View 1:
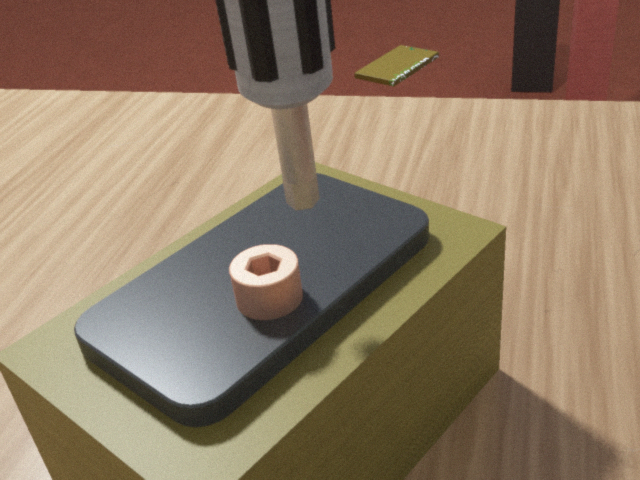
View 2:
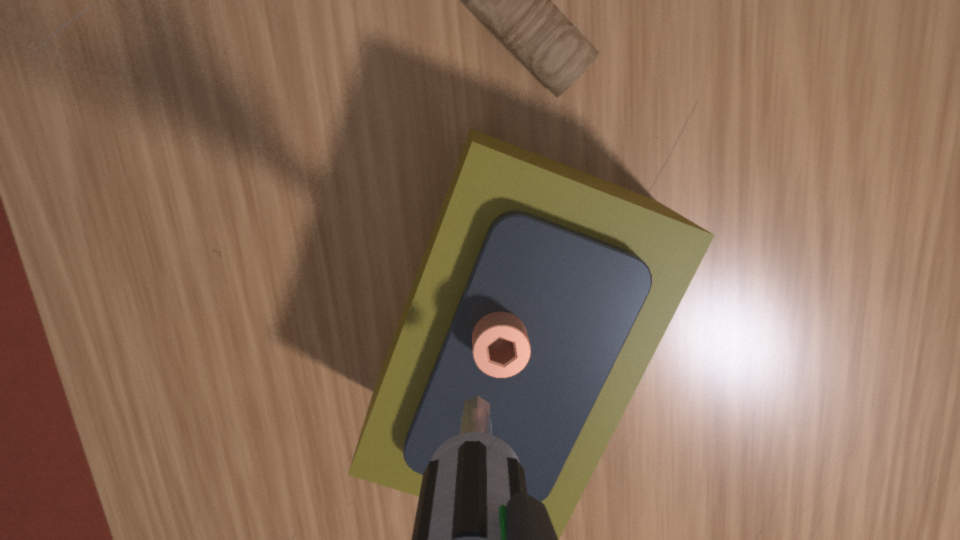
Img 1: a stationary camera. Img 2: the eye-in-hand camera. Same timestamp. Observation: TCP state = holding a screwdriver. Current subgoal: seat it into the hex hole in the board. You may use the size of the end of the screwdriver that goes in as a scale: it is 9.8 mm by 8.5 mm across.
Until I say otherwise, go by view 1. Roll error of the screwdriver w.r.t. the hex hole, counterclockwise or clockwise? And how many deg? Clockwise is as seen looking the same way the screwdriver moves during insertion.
clockwise, 14°
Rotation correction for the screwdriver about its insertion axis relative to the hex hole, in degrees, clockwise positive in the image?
-14
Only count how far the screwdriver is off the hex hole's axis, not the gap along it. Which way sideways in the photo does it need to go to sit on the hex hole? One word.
left
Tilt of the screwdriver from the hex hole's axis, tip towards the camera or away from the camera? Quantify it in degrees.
away, 5°
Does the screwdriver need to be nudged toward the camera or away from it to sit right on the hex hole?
Toward it
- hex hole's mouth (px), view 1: x=263, y=264
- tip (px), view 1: x=303, y=202
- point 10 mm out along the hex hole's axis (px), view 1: x=258, y=236
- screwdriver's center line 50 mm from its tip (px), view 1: x=279, y=44
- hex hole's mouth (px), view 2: x=501, y=352
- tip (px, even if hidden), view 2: x=476, y=408
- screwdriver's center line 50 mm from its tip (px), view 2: x=474, y=497
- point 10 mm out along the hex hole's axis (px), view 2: x=503, y=365
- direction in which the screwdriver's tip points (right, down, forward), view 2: [0.01, -0.21, 0.98]
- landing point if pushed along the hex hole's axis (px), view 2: x=475, y=387
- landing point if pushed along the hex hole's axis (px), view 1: x=308, y=241
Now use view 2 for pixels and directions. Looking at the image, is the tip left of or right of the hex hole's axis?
left
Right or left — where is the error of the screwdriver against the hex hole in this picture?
Left
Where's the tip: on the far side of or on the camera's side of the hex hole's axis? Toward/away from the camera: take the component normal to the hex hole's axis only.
far side
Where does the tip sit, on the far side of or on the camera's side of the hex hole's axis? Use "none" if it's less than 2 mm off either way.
far side
